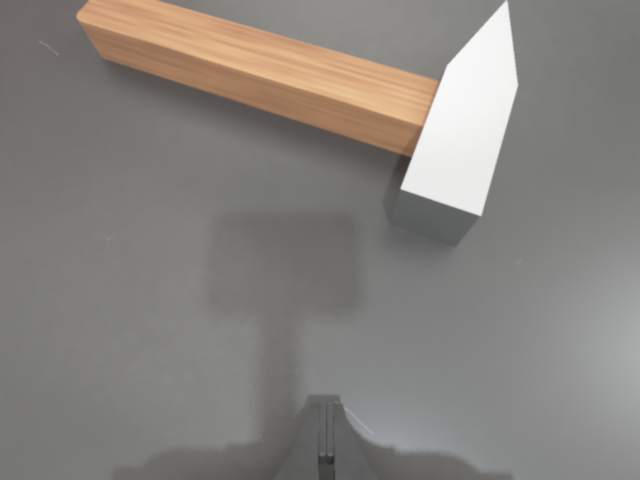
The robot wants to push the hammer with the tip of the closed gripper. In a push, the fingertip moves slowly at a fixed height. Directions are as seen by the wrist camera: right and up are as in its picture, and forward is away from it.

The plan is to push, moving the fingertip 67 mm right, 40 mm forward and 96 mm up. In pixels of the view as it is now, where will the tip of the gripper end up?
[478, 145]

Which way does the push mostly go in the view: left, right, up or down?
up

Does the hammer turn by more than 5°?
Yes.
